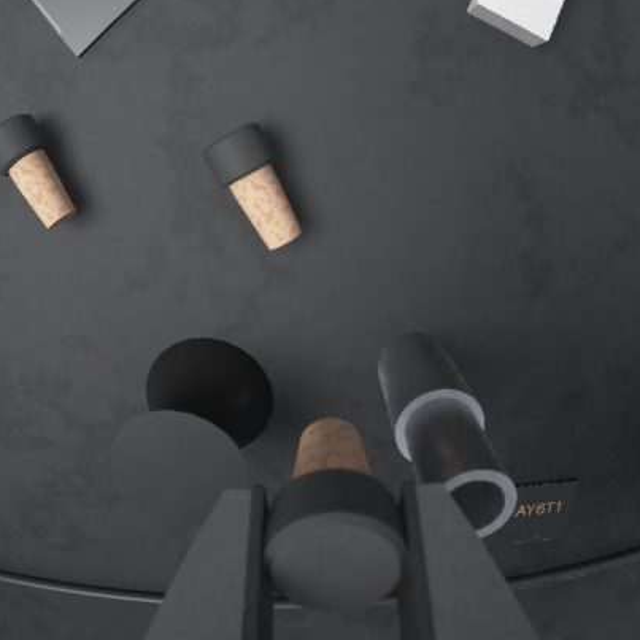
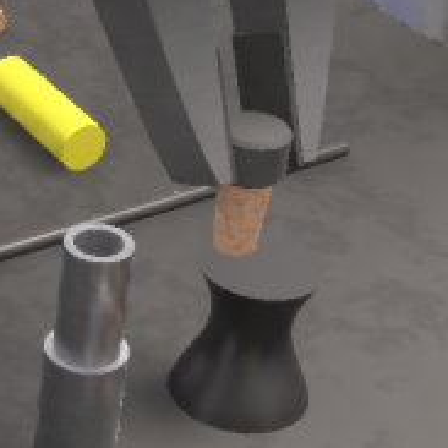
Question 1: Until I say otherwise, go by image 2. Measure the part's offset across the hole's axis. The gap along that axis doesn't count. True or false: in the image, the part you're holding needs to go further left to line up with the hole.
True
